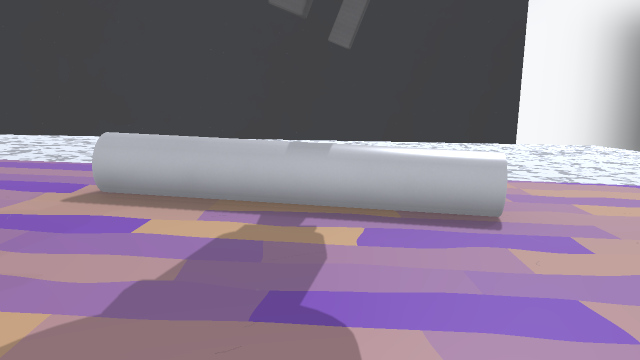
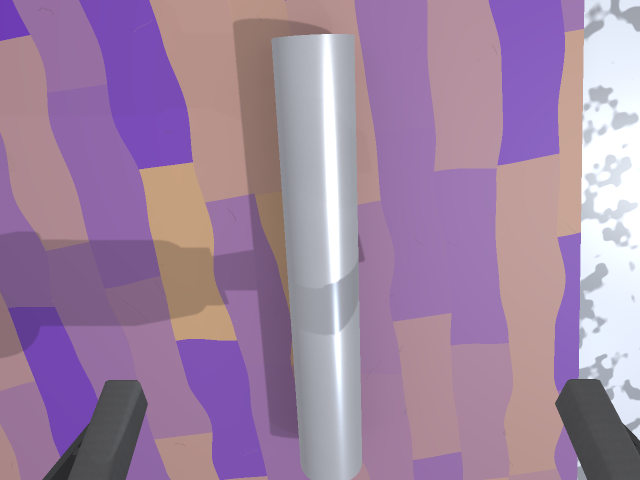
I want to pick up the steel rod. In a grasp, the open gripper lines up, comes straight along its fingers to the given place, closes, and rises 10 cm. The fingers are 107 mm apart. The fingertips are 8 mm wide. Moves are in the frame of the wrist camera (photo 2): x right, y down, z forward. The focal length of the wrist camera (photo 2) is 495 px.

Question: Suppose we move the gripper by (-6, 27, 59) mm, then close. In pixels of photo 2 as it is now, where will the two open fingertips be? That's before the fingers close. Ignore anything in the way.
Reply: (185, 415) and (469, 414)

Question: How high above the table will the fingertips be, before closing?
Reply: 23 mm

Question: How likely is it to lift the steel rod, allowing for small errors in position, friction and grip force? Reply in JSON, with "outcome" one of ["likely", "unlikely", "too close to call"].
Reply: {"outcome": "unlikely"}

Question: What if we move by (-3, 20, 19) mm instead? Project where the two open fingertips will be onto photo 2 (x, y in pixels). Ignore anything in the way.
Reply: (156, 440) and (516, 439)

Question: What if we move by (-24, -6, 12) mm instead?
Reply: (73, 357) and (452, 356)

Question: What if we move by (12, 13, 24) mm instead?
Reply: (211, 411) and (561, 410)

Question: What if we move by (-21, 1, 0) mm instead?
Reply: (61, 396) and (477, 395)
